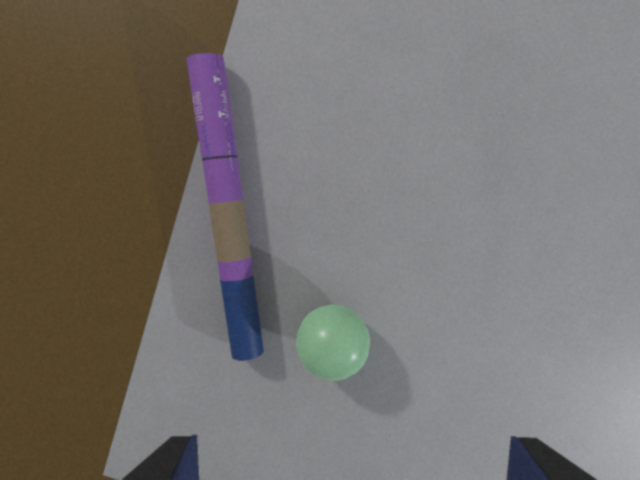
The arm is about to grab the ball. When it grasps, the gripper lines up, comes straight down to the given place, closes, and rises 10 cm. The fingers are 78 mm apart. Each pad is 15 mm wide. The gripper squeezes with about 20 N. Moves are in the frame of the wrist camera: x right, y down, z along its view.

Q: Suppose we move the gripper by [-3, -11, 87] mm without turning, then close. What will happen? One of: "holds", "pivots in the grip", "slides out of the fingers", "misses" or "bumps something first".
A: holds

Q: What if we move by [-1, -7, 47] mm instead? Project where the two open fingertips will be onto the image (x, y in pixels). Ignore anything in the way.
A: [233, 373] and [444, 374]

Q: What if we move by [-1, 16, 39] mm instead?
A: [229, 444] and [452, 444]

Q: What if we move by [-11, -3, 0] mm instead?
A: [154, 449] and [463, 450]
